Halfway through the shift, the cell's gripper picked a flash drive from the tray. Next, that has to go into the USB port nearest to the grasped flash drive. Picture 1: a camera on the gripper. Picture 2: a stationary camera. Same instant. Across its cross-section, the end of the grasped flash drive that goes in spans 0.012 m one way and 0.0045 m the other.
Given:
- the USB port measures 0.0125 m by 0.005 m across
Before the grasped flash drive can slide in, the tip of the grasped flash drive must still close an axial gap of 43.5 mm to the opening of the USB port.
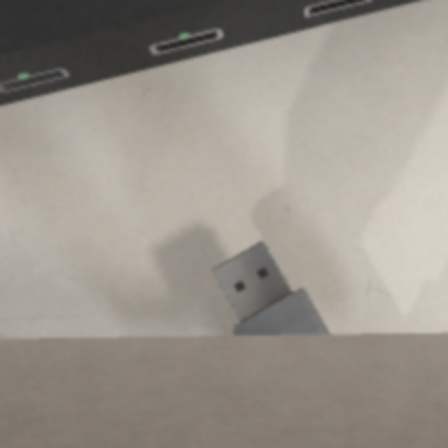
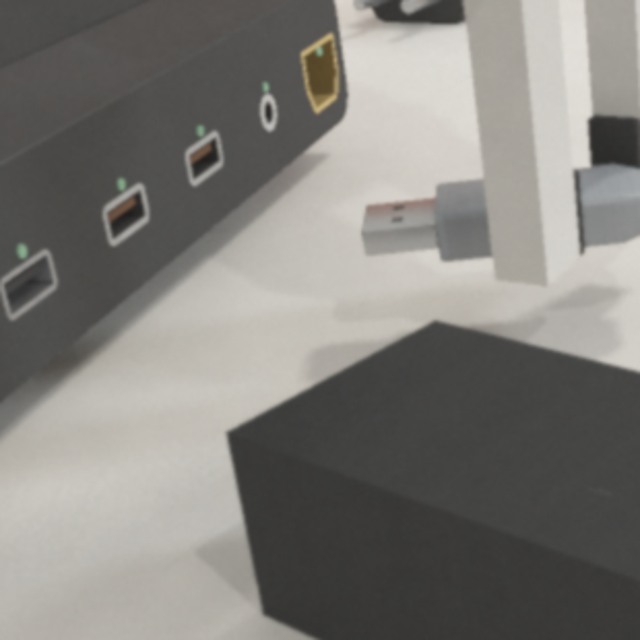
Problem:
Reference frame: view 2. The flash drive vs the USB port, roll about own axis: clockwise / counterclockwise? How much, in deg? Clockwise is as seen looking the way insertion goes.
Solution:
Counterclockwise, 3 deg

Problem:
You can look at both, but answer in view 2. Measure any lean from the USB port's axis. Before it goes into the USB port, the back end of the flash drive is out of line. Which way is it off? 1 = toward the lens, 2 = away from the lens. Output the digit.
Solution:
2

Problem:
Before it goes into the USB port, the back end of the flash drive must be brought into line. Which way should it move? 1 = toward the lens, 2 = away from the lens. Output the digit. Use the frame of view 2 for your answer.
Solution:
1

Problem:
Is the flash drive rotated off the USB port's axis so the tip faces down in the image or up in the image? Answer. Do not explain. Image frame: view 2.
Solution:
Down

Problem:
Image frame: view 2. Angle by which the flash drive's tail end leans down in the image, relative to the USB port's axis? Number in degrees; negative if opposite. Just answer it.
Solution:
-6
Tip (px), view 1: (238, 254)
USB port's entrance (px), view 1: (186, 41)
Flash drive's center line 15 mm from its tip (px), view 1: (275, 319)
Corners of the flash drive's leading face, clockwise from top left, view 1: (210, 269), (263, 239), (264, 240), (213, 269)
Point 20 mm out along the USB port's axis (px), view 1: (212, 139)
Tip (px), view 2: (365, 230)
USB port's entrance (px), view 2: (126, 214)
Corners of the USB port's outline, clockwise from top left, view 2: (105, 212), (140, 188), (146, 215), (112, 240)
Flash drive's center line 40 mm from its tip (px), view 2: (608, 204)
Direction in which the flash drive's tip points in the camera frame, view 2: [-0.99, 0.10, 0.03]
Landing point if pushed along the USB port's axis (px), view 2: (127, 230)
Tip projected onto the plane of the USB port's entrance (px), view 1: (183, 46)
